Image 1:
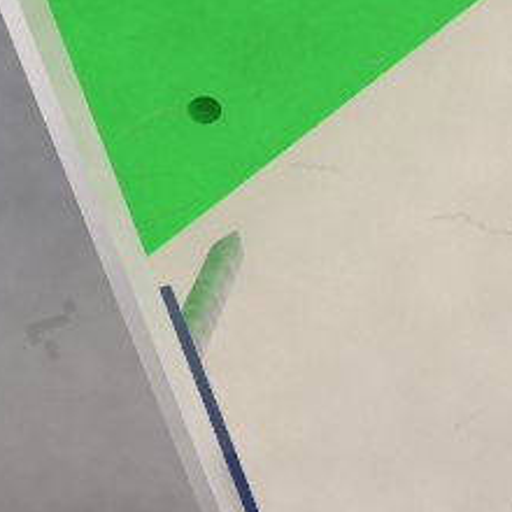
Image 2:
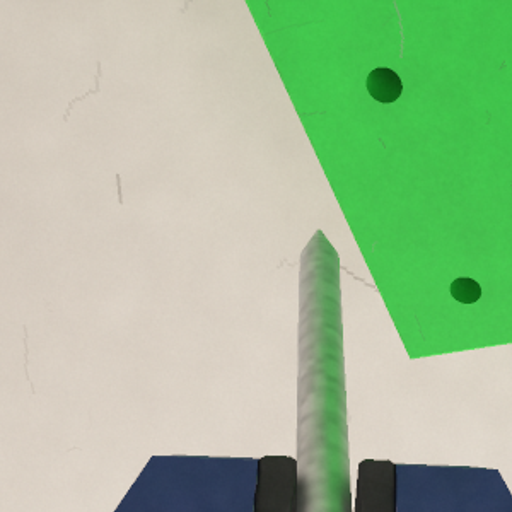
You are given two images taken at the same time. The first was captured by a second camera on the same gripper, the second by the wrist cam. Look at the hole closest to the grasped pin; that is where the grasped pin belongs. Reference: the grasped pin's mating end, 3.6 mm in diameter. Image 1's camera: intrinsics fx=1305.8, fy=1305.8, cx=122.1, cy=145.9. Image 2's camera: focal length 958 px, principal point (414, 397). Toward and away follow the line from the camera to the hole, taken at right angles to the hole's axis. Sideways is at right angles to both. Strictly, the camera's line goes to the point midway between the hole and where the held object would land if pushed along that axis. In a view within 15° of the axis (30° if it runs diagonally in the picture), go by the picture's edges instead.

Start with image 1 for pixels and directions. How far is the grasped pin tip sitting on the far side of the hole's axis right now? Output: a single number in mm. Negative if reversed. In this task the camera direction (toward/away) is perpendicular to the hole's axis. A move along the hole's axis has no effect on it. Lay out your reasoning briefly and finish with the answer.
Image 1: tip at (236, 232), hole at (204, 110)
Image 2: tip at (318, 231), hole at (384, 85)
Let g be the gap along the axis, d the offset away from image 1's camera, and s the offset to the right in image 1
s ≈ 3.8 mm
In image 1 it looks 12.8 mm out along the axis: 0.58 g + 0.81 d - 0.02 s = 12.8
In image 2 it looks 1.6 mm across the axis (right is positive): -1.0 d + 0.08 s = 1.6
Solving: g = 24.0 mm, d = -1.3 mm
Final answer: -1.3

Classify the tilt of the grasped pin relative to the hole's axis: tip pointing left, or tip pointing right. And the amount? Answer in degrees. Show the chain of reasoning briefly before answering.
Tip at (236, 232)
10 mm back along its center line: (217, 276)
If it were straight, that would be at (237, 298)
The difference has a component of 20.3 px left
At about 10.14 px/mm, that's 20.3 / 10.14 = 2.0 mm
Its rear end leans asin(2.0 / 10) = 12° that way, so its tip points right
Final answer: Right, 12°

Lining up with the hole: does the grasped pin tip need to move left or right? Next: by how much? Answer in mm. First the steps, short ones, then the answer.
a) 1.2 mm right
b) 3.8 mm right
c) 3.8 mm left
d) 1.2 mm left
Tip at (236, 232), hole at (204, 110)
Gap along the axis ≈ 23.9 mm
Pushed straight in, it lands at (236, 101)
Its miss has a component of 31.4 px right
Scale that way ≈ 8.33 px/mm
Offset = 31.4 / 8.33 = 3.8 mm
Final answer: c

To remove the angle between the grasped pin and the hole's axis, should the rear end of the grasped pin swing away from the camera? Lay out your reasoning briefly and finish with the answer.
Tip at (236, 232)
10 mm back along its center line: (217, 276)
If it were straight, that would be at (237, 298)
The difference has a component of 18.1 px toward the camera
At about 7.41 px/mm, that's 18.1 / 7.41 = 2.4 mm
Its rear end leans asin(2.4 / 10) = 14° that way, so its tip points away from the camera
Final answer: Yes
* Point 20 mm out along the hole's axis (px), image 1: (201, 217)
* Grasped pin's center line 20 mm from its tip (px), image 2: (320, 353)
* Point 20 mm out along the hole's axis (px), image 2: (332, 174)
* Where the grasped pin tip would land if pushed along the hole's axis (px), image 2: (381, 119)
